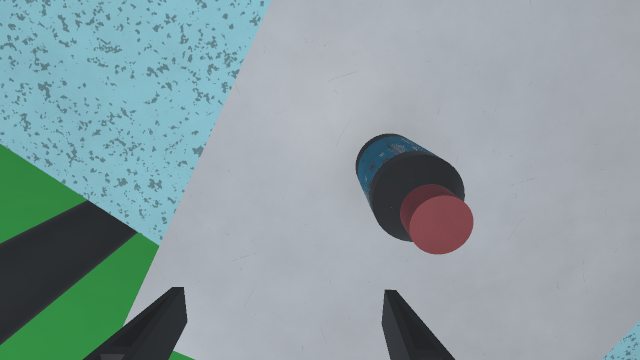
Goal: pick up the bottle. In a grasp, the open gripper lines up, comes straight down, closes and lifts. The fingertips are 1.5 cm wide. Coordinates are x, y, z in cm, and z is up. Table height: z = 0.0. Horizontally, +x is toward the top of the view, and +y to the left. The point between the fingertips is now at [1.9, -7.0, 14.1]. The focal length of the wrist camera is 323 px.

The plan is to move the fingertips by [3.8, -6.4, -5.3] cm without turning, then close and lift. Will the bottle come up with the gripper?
No

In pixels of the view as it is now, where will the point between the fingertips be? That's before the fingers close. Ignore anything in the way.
[424, 167]

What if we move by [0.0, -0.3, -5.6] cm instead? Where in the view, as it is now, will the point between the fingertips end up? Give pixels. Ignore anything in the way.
[300, 236]

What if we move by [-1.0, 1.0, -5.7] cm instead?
[277, 252]
